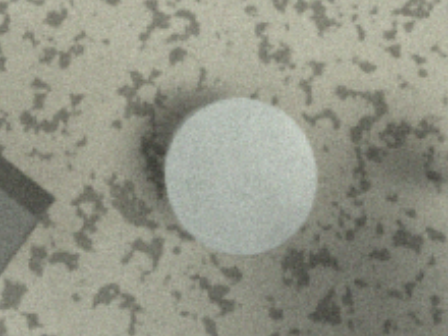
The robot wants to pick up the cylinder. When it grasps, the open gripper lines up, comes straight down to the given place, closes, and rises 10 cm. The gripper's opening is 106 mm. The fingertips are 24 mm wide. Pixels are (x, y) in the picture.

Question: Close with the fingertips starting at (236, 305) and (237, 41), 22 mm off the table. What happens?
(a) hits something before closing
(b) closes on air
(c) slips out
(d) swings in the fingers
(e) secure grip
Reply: e
